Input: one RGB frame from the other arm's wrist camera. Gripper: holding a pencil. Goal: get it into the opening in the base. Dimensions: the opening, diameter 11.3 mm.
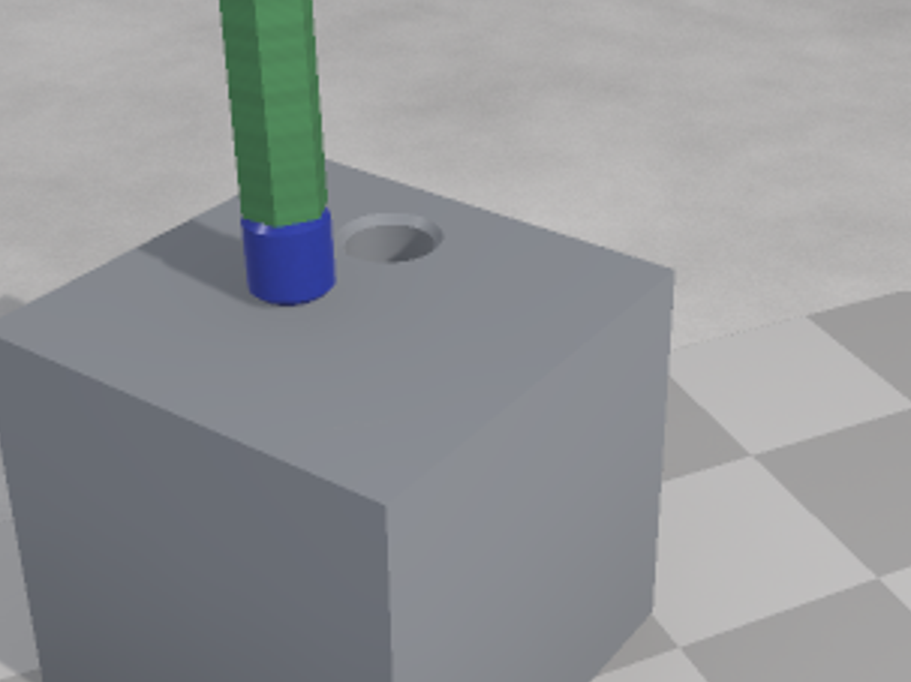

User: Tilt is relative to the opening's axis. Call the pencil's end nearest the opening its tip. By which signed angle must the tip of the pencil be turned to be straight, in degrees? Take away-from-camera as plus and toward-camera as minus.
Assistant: +3°
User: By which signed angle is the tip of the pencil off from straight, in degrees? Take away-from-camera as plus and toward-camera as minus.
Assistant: -3°
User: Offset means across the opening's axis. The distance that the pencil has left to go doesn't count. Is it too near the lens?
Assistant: Yes
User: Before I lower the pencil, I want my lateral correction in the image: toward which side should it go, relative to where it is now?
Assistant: The right.
